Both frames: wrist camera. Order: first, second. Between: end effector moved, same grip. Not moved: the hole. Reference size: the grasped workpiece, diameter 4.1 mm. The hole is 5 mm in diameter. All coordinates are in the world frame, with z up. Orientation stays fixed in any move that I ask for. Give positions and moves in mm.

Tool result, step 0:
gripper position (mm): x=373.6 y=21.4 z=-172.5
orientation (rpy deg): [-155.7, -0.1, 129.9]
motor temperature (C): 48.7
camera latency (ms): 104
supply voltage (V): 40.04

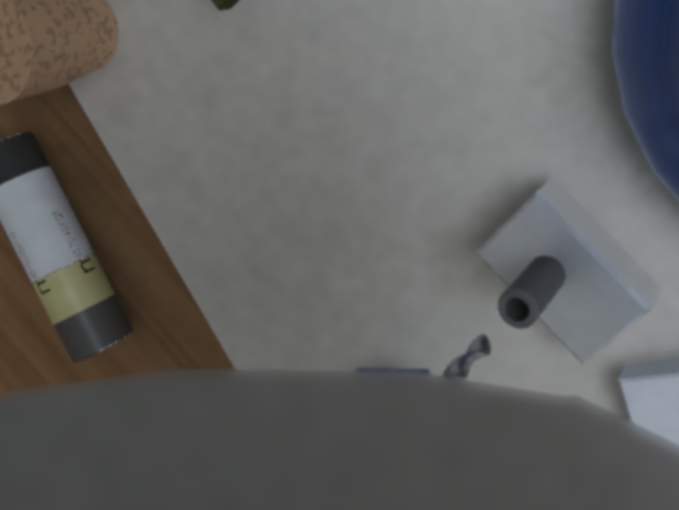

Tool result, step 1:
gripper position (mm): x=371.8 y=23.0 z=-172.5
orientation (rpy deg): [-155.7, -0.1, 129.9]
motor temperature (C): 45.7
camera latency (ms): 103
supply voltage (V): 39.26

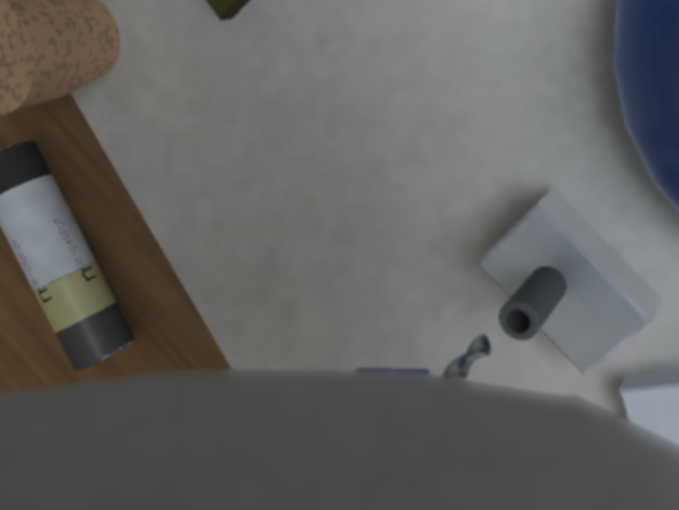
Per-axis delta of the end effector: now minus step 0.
x=-1.8 y=1.6 z=0.0
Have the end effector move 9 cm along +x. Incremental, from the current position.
x=90.0 y=0.0 z=0.0
